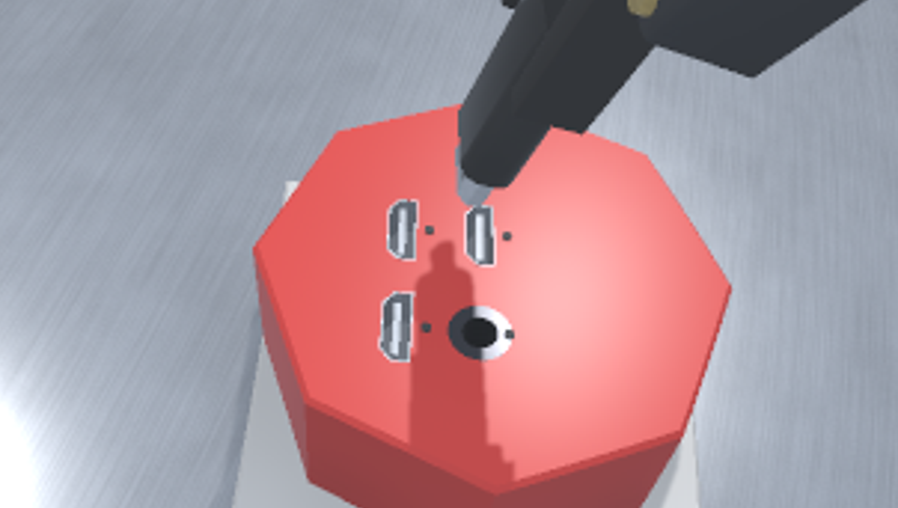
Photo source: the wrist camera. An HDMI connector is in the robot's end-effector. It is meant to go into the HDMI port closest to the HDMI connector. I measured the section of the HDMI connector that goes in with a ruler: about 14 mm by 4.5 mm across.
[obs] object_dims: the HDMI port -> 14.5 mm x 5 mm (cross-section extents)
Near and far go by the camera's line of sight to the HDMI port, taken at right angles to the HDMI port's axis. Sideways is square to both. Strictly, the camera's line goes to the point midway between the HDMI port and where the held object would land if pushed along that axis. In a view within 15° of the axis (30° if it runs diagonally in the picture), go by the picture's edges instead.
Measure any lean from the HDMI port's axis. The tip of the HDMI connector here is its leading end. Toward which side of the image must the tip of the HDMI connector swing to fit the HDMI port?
Right
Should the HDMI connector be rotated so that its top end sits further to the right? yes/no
no
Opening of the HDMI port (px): [480, 234]
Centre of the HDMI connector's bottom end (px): [466, 174]
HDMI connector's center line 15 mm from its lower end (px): [497, 127]
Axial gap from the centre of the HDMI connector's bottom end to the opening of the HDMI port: 14.0 mm
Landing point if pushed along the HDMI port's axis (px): [461, 225]
